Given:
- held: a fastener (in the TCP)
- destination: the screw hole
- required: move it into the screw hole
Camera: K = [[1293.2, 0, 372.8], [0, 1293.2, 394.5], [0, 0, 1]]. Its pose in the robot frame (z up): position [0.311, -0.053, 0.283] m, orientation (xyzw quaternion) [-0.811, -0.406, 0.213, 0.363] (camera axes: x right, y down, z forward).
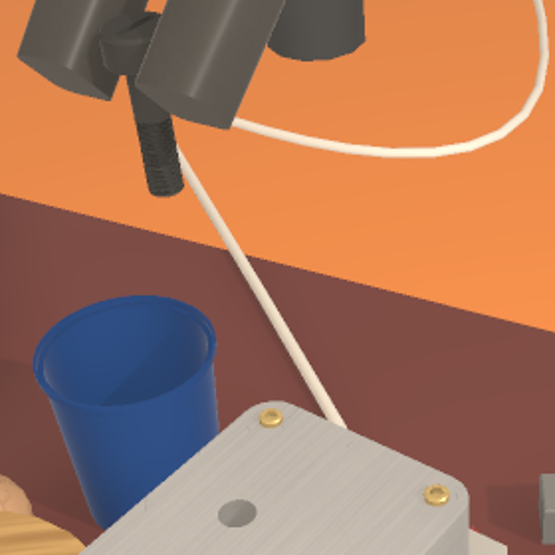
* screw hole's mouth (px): (237, 513)
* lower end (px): (166, 188)
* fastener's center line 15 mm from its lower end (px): (147, 88)
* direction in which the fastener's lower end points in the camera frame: [0.06, 0.77, 0.64]
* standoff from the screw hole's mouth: 60.3 mm
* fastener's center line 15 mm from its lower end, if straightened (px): (148, 88)
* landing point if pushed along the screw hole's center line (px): (222, 501)

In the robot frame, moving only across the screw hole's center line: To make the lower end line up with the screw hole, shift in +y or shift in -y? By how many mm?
0.6 mm +y

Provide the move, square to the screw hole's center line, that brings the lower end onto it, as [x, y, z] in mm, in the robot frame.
[4.0, 0.6, 0.0]

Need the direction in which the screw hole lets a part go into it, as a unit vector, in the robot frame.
[0.00, 0.00, -1.00]

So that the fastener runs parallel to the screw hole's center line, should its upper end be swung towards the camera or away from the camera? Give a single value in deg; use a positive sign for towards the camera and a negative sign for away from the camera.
1

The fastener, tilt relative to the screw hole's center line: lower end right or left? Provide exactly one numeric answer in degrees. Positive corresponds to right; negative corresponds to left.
1

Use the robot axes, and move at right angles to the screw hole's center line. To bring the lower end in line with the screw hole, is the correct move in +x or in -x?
+x

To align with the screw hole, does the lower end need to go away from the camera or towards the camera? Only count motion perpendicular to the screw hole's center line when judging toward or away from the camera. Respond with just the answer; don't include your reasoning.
towards

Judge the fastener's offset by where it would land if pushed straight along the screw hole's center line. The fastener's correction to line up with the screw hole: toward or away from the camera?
Toward
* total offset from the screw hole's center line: 4.0 mm
